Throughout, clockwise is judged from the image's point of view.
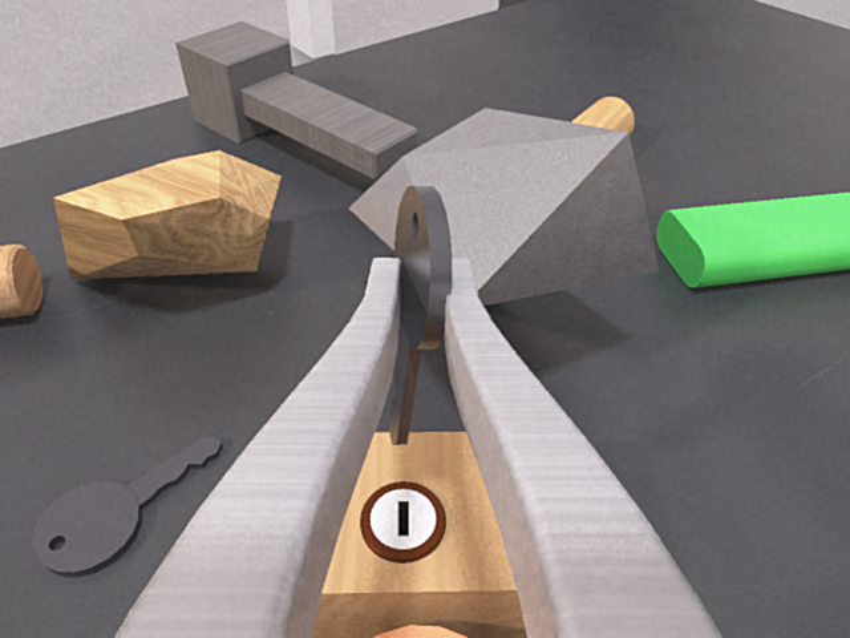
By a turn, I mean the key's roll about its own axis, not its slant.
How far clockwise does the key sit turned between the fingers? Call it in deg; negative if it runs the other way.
-12
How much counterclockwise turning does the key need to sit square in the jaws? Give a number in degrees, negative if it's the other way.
-12
